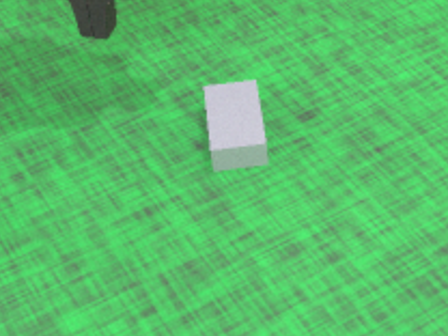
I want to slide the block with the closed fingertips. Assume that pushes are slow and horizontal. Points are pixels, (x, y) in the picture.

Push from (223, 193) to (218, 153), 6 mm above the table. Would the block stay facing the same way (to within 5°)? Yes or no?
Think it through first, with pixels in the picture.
In the picture, it goes mostly up.
The center of mass is at (235, 124).
The push's line passes left of the center of mass.
Pushing up, left of the center of mass, turns it clockwise.
Answer: No
